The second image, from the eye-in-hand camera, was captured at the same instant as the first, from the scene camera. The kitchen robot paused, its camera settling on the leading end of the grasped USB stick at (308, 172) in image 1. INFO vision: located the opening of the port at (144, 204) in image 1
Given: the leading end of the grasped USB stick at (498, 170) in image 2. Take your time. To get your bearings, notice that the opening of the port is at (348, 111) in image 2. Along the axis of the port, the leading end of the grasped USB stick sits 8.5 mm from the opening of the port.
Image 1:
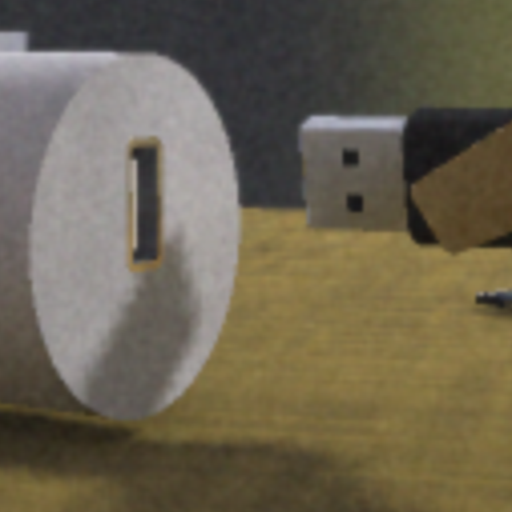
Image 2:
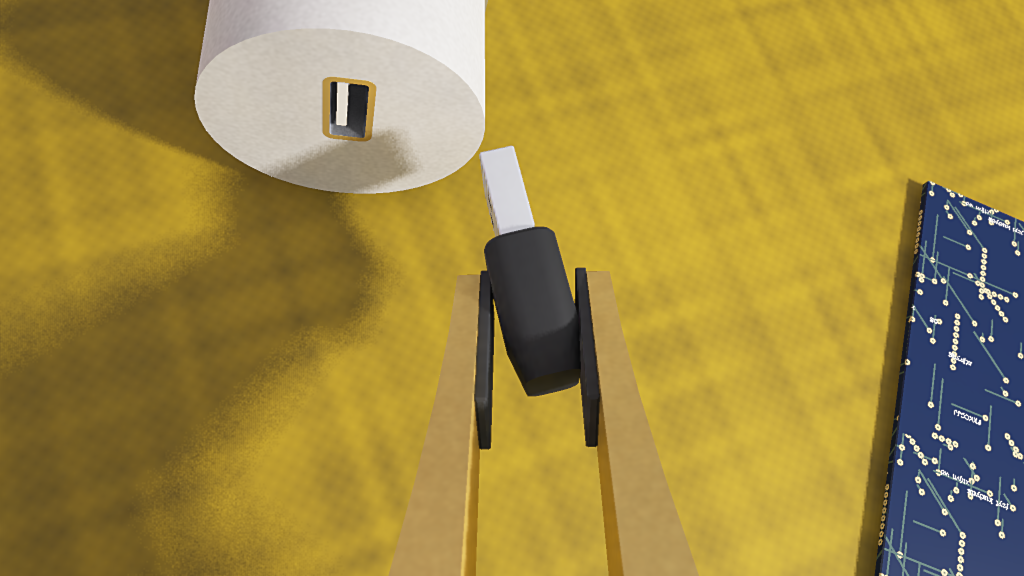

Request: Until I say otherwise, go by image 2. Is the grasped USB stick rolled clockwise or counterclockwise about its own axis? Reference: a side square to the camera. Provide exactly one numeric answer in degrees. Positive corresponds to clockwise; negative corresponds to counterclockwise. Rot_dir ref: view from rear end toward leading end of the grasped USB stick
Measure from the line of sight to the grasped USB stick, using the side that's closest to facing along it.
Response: 4
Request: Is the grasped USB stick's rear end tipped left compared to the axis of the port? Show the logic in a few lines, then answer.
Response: Leading end at (498, 170)
20 mm back along its center line: (534, 309)
If it were straight, that would be at (499, 310)
The difference has a component of 35.0 px right
At about 7.99 px/mm, that's 35.0 / 7.99 = 4.4 mm
Its rear end leans asin(4.4 / 20) = 13° that way, so its leading end points left
Answer: no
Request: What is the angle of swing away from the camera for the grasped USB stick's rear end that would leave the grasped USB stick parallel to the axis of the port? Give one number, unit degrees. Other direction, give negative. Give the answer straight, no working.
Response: -1
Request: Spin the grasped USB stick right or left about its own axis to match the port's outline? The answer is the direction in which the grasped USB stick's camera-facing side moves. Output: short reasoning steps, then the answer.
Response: Across its leading end, its midline runs from (481, 174) to (514, 166)
Matched to the port, that would run from (481, 172) to (514, 168)
So it's rolled about 14° left
Answer: right
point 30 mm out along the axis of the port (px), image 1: (398, 219)
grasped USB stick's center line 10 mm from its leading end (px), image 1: (396, 174)
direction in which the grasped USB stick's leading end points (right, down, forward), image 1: [-0.91, 0.02, 0.41]
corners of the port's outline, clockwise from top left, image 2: (330, 80), (369, 85), (364, 138), (329, 134)
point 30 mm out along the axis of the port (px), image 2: (332, 319)
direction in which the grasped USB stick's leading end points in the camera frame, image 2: [-0.23, -0.92, 0.33]
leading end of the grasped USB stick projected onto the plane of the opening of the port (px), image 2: (497, 116)
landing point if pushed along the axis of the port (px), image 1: (243, 169)
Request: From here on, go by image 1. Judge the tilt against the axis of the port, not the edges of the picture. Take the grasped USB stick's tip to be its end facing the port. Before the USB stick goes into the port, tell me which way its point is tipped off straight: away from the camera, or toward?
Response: Toward
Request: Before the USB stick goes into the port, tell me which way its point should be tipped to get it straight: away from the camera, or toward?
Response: Away
